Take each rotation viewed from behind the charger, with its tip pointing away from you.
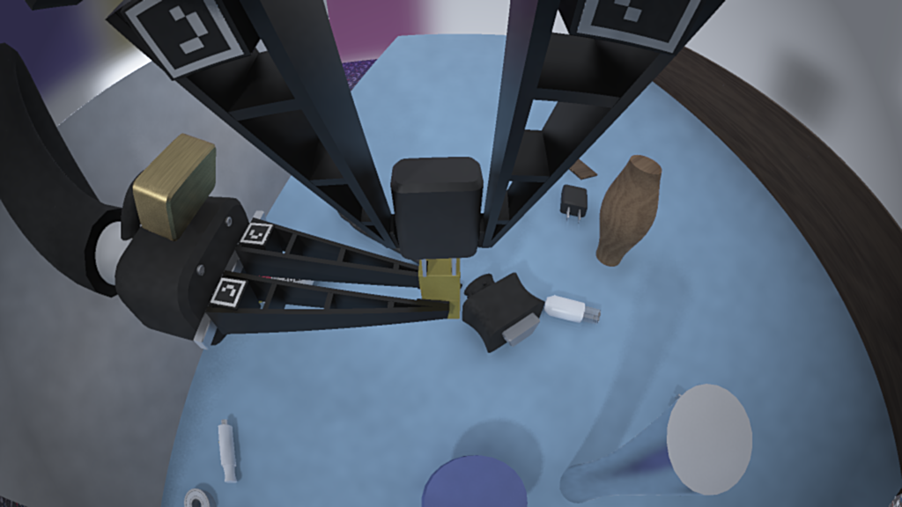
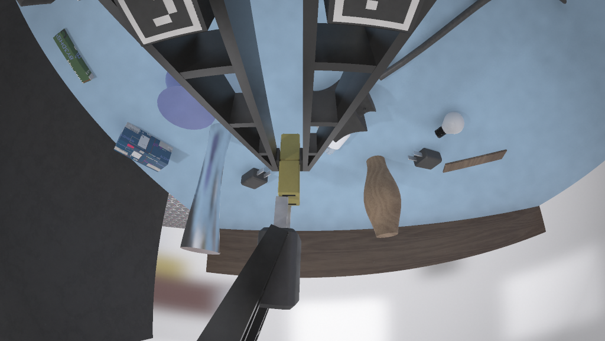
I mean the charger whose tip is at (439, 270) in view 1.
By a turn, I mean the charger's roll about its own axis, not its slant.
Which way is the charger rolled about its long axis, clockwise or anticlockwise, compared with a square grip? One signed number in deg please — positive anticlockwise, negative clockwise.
3

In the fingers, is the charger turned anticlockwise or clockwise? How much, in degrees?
3° anticlockwise
